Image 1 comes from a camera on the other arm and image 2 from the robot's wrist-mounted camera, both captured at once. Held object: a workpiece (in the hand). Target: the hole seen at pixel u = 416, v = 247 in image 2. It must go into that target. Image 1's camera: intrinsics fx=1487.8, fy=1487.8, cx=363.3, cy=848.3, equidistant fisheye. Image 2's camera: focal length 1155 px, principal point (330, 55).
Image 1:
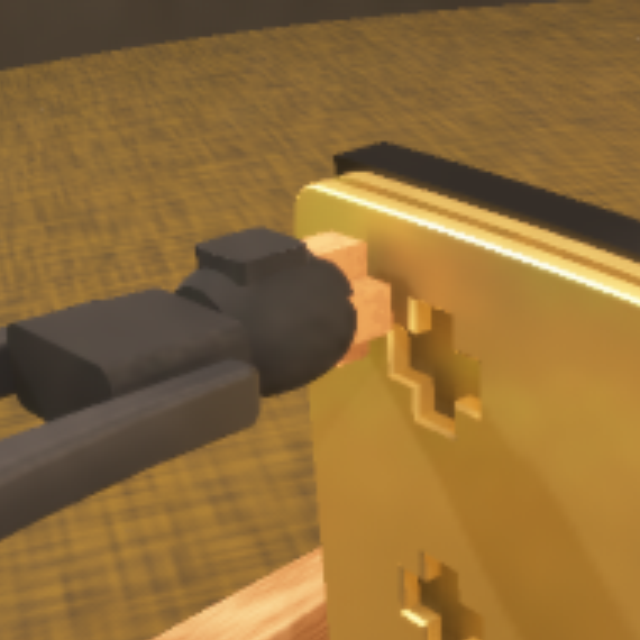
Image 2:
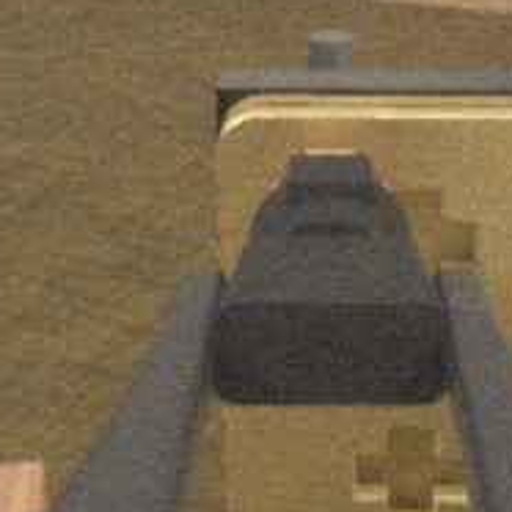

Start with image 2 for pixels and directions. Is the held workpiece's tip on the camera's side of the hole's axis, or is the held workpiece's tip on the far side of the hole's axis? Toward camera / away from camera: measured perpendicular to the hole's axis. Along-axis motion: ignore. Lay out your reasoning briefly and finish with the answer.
Image 2: tip at (330, 202), hole at (416, 247)
Image 1: tip at (352, 292), hole at (432, 368)
Let g be the gap along the axis, d the offset away from image 2's camera, and s the offset to the right in image 2
s ≈ -13.1 mm
In image 2 it looks -7.9 mm out along the axis: 0.43 g + 0.9 d + 0.07 s = -7.9
In image 1 it looks 6.4 mm out along the axis: 0.81 g + 0.28 d - 0.51 s = 6.4
Solving: g = 2.8 mm, d = -9.1 mm
Answer: Camera's side
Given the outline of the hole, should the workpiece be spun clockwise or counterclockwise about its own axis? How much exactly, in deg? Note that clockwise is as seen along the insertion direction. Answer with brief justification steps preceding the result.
Across its tip, its midline runs from (275, 202) to (385, 202)
Matched to the hole, that would run from (275, 202) to (385, 202)
So it's rolled about 0°
Answer: 0°
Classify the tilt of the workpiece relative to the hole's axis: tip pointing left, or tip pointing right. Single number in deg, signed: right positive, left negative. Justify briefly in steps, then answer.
Tip at (330, 202)
30 mm back along its center line: (330, 287)
If it were straight, that would be at (324, 297)
The difference has a component of 6.1 px right
At about 7.89 px/mm, that's 6.1 / 7.89 = 0.8 mm
Its rear end leans asin(0.8 / 30) = 2° that way, so its tip points left
Answer: -2
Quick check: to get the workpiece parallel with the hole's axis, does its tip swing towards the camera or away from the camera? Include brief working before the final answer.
Tip at (330, 202)
30 mm back along its center line: (330, 287)
If it were straight, that would be at (324, 297)
The difference has a component of 9.6 px towards the camera
At about 7.15 px/mm, that's 9.6 / 7.15 = 1.3 mm
Its rear end leans asin(1.3 / 30) = 2° that way, so its tip points away from the camera
Answer: Towards
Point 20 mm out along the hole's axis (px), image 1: (317, 413)
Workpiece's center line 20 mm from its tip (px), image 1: (237, 328)
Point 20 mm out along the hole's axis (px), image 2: (423, 310)
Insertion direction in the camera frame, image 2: [0.02, -0.28, 0.96]
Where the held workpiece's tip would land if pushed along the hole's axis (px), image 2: (330, 195)
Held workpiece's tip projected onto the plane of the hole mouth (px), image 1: (368, 287)
